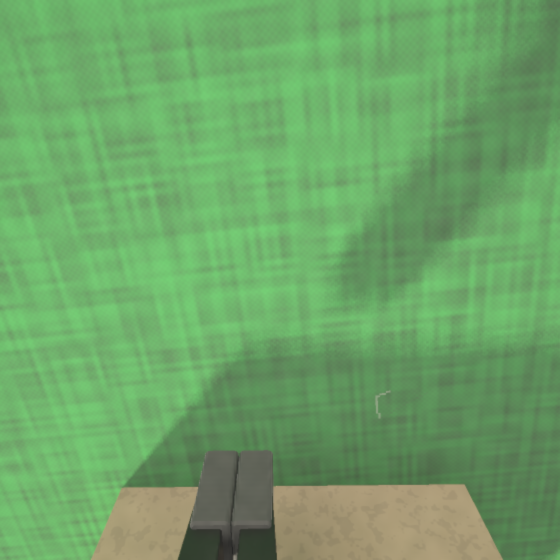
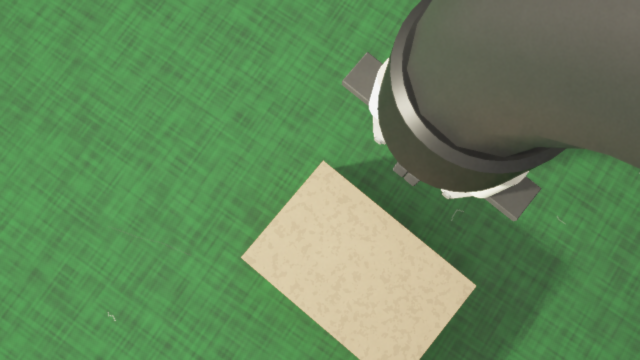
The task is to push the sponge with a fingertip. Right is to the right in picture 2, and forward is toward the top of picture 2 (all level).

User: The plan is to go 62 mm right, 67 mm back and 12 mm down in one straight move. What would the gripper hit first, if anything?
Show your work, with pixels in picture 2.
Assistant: Path of the gripper's tip: (410, 169) to (518, 289)
Height above the table: 23 mm to 11 mm
Nothing is in the way.
Answer: Nothing
